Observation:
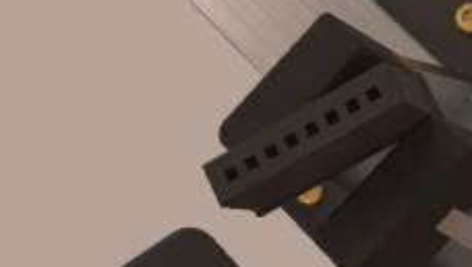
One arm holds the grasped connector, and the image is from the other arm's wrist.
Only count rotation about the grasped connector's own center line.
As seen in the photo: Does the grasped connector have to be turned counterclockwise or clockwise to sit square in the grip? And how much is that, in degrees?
counterclockwise, 18.0 deg

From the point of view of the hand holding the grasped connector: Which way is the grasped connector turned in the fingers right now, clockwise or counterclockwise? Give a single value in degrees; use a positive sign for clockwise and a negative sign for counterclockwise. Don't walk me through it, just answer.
-18.0

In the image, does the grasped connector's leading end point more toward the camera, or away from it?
toward

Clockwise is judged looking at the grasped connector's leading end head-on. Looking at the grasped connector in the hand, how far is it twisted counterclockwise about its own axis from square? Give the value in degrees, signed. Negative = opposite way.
-18.0
